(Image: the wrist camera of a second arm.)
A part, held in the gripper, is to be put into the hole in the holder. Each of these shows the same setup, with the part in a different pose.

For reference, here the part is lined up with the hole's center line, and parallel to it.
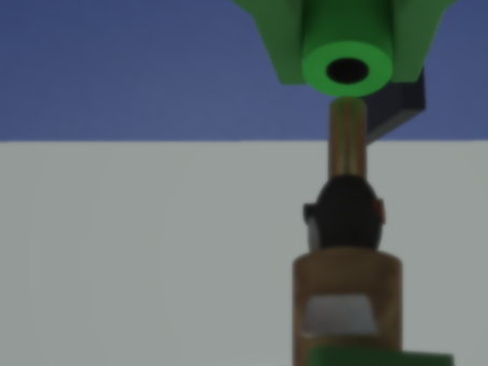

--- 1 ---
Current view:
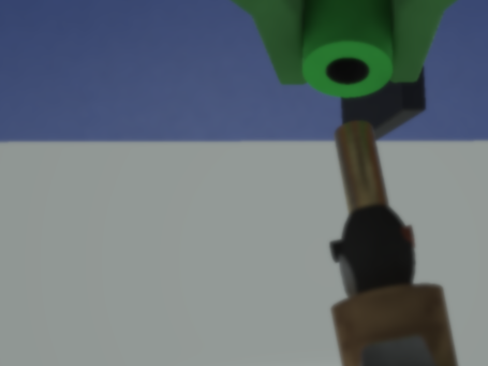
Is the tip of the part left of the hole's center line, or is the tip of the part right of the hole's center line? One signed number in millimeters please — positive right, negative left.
0.9

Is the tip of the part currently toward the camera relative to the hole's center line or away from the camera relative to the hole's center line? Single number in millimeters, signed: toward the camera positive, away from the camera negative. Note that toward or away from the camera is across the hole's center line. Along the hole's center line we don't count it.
2.1

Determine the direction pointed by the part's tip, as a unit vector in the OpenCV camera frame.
[-0.17, -0.95, 0.27]

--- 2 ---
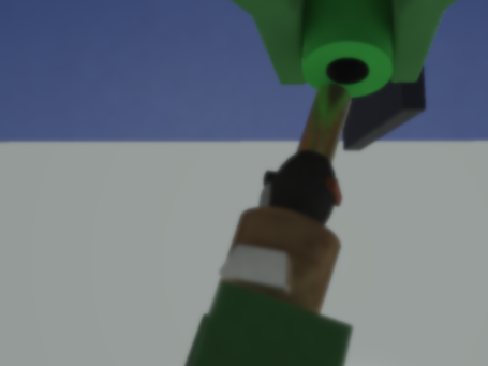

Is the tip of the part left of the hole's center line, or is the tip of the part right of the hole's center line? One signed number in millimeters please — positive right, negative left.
-2.1

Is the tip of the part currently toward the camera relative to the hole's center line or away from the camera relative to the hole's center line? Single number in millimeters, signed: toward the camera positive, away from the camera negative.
-4.1

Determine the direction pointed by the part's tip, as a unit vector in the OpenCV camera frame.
[0.25, -0.89, 0.37]

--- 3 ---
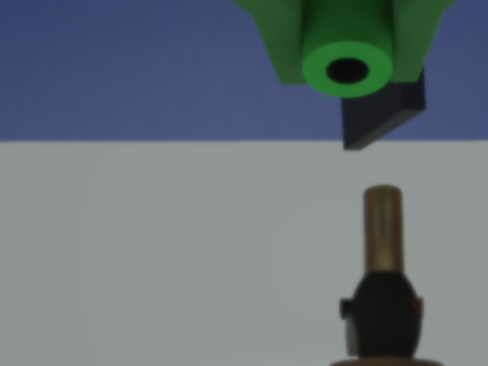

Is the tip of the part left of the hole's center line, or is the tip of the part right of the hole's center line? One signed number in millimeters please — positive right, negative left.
5.3

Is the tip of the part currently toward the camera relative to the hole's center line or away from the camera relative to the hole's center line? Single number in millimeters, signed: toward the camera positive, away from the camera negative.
-2.2

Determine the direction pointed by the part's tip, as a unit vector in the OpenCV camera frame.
[0.01, -0.95, 0.32]

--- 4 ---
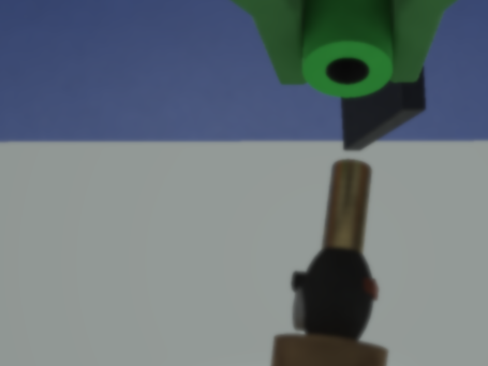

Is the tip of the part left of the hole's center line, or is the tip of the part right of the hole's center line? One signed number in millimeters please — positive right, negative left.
0.7

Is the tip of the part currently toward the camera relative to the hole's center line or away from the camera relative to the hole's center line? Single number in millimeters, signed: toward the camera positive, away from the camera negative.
1.5

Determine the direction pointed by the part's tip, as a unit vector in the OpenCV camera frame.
[0.12, -0.96, 0.26]

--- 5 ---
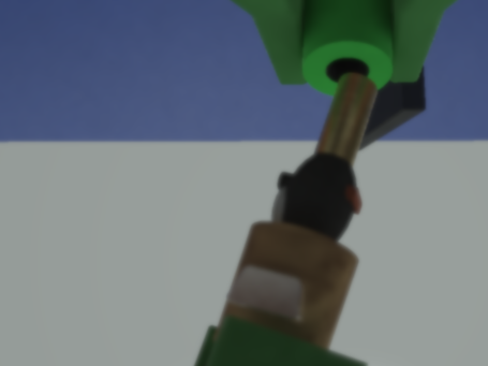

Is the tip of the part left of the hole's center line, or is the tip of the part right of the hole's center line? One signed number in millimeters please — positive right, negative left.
1.8

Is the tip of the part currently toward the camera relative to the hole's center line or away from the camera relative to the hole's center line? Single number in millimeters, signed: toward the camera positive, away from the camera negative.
4.4

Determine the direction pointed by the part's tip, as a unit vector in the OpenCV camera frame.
[0.30, -0.92, 0.25]

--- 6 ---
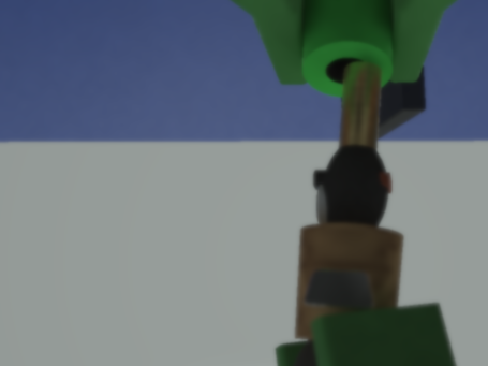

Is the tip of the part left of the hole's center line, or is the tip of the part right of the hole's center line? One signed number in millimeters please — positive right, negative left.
2.5

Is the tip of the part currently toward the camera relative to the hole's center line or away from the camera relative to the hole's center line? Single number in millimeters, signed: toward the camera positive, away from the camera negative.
1.2

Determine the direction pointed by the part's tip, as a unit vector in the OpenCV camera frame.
[0.07, -0.99, 0.14]

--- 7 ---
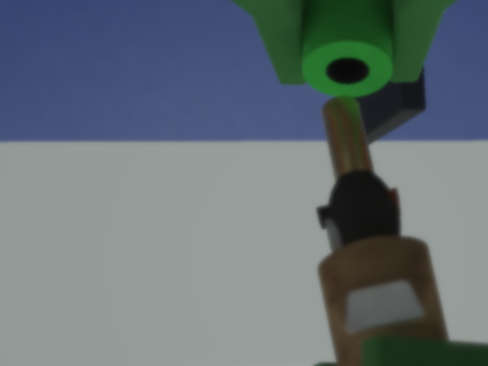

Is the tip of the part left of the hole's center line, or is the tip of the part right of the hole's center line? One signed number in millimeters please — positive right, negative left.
-1.2

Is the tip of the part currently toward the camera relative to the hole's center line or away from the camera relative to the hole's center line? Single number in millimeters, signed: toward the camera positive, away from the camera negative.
0.5

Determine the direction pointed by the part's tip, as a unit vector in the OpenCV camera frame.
[-0.17, -0.91, 0.38]
